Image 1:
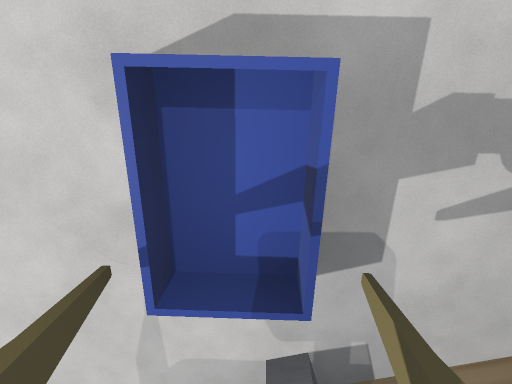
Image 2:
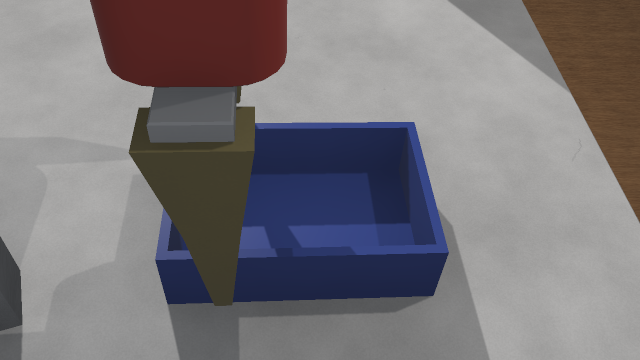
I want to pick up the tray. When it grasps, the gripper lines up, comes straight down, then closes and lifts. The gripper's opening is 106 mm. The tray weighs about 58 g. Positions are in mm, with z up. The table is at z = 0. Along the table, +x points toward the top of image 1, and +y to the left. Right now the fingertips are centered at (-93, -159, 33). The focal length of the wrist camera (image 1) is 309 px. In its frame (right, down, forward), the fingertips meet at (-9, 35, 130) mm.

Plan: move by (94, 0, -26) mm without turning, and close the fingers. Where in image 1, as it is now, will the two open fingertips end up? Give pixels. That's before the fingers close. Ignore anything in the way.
(99, 28) and (372, 32)

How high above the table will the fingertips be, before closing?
6 mm

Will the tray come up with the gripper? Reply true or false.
false

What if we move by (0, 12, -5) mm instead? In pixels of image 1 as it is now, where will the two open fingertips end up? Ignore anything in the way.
(90, 262) and (331, 269)

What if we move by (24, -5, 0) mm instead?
(112, 219) and (382, 226)
